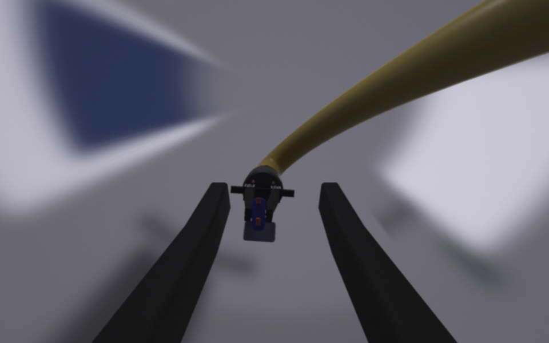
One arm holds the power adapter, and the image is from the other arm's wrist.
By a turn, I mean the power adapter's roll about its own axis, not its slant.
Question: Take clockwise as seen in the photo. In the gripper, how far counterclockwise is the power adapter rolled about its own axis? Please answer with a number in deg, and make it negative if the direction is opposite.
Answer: 3
